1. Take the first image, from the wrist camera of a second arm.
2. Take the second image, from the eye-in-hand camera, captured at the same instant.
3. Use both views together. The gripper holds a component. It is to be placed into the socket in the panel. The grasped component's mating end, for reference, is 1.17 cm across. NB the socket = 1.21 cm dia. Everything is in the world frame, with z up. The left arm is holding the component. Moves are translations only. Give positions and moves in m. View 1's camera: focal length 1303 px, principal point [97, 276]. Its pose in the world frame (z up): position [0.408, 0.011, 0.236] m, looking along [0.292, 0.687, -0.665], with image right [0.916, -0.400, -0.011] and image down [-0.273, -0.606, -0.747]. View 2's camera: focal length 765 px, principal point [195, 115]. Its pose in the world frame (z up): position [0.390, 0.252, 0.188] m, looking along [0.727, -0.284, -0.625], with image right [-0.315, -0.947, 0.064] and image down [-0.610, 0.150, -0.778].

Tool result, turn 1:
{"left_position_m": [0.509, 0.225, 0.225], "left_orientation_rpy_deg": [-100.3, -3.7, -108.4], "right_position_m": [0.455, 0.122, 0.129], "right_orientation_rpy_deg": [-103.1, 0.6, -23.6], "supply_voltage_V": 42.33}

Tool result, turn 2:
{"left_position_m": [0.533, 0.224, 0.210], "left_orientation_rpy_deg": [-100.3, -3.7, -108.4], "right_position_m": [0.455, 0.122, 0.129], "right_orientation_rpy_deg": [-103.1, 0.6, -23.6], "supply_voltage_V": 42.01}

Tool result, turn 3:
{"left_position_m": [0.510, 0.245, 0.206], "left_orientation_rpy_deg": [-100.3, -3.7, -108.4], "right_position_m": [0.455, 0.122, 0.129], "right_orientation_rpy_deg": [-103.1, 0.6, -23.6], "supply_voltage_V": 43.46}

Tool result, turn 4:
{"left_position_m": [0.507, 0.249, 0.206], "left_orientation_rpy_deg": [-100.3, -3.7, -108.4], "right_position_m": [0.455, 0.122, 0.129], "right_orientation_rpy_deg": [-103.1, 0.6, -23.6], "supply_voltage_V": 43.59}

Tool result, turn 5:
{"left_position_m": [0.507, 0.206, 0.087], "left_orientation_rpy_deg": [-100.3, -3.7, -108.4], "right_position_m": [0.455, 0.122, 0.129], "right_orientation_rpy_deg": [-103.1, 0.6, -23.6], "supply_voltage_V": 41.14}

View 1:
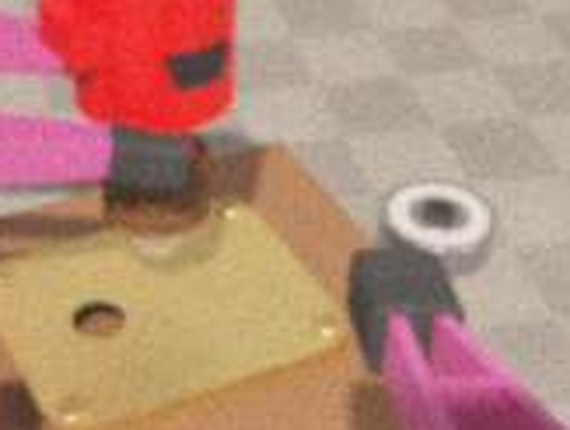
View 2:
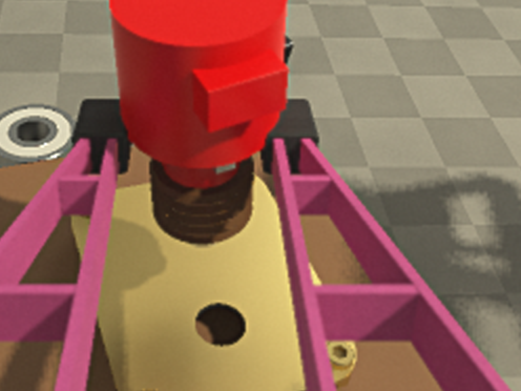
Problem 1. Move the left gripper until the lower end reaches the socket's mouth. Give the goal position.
[0.493, 0.205, 0.071]

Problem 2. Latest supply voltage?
41.14 V

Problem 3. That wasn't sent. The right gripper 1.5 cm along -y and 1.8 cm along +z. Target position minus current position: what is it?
[0.000, -0.015, 0.018]
